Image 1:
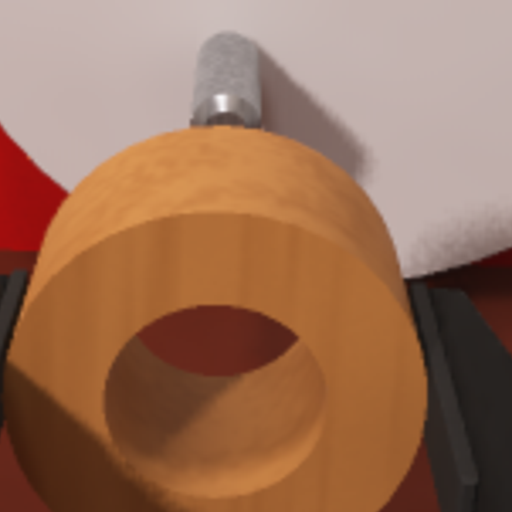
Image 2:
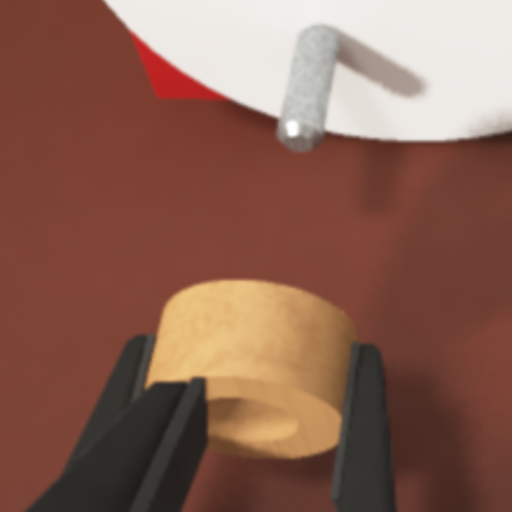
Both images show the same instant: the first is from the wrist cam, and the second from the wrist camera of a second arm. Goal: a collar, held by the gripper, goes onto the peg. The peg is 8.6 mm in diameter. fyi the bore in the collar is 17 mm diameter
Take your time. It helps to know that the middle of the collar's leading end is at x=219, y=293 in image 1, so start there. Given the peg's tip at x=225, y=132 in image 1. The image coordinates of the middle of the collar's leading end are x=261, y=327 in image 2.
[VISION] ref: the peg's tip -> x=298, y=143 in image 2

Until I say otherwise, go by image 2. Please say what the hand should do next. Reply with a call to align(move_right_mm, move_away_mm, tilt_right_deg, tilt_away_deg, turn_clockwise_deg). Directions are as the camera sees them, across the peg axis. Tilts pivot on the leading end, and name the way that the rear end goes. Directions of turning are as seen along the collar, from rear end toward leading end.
align(0.3, 0.9, 0, 0, 0)
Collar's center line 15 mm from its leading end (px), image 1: x=215, y=393
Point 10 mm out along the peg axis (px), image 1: x=224, y=168
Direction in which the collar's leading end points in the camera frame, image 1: [-0.02, -0.30, 0.95]
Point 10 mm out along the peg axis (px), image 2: x=290, y=188
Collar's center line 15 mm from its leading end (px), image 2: x=246, y=412
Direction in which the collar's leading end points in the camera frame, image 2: [0.05, -0.80, 0.60]
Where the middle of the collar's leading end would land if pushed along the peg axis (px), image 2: x=297, y=140
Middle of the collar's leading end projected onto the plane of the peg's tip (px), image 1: x=225, y=125
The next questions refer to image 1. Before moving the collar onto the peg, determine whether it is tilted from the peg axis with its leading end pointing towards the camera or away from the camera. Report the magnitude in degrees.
0°
